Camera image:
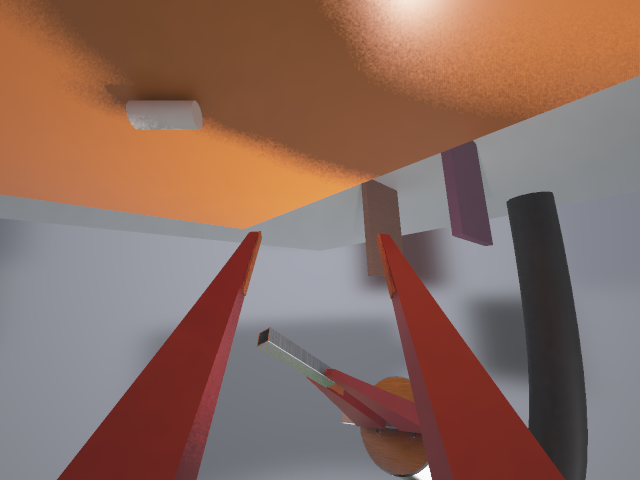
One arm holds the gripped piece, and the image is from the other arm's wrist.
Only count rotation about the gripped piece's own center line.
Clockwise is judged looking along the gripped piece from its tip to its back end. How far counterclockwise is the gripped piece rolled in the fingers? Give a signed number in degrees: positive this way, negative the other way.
17

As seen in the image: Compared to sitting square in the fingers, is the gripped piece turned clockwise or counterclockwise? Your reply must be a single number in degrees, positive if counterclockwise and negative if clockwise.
17
